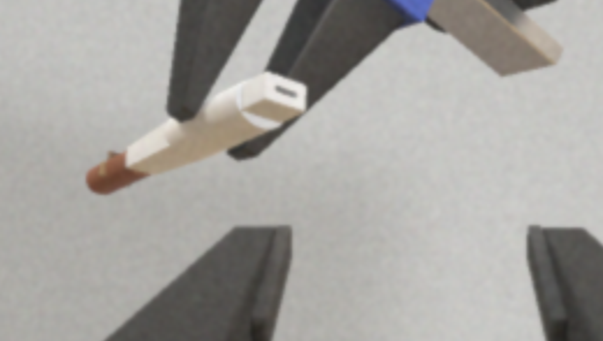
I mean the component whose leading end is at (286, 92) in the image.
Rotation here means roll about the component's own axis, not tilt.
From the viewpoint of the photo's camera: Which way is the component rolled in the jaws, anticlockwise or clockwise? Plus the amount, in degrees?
20° anticlockwise
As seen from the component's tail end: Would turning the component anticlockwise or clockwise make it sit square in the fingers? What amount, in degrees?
20° anticlockwise
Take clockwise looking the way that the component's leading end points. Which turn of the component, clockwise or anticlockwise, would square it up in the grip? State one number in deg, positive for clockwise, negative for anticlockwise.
-20
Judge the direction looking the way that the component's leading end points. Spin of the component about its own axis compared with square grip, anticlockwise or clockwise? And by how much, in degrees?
20° clockwise
